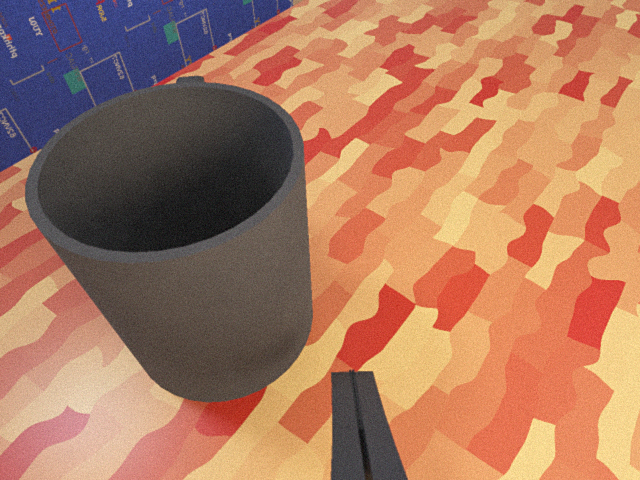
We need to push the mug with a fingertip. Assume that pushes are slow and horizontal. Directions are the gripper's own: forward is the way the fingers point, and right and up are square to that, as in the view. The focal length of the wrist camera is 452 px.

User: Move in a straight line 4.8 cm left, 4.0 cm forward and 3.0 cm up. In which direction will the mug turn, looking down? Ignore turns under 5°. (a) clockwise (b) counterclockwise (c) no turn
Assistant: c

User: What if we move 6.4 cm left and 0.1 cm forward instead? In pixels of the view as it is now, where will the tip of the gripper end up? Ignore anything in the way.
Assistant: (172, 394)

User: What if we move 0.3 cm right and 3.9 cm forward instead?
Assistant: (352, 342)
